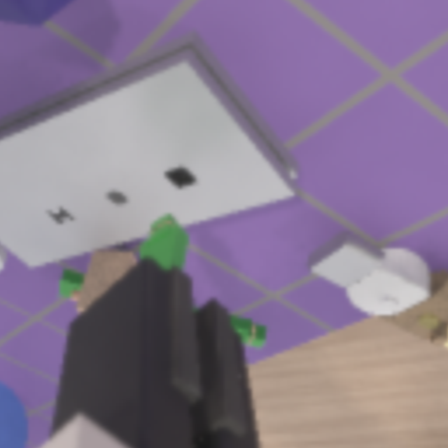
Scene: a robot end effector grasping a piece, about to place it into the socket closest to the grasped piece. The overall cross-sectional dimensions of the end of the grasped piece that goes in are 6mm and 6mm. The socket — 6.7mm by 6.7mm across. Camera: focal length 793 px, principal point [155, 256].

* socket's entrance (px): [180, 177]
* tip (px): [167, 226]
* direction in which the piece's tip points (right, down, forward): [0.08, -0.55, 0.83]
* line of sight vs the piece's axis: 31 degrees
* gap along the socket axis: 13.4 mm
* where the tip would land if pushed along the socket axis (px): [178, 183]

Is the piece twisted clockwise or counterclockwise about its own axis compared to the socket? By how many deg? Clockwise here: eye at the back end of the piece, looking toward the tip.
Hard to tell from this view: probably between 32 degrees clockwise and 20 degrees counterclockwise. A closer look or another angle would help.

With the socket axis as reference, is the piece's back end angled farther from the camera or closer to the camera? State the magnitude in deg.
closer, 23 degrees

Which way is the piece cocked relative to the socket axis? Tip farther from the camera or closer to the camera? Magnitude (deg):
farther, 23 degrees

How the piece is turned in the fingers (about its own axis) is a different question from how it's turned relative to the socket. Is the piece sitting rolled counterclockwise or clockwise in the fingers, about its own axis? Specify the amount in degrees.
Unclear from this view: somewhere between 21 degrees clockwise and 31 degrees counterclockwise. I'd look again from closer, or from another side.

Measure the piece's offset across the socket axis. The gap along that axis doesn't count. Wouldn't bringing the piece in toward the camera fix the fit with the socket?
Yes

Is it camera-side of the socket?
No.
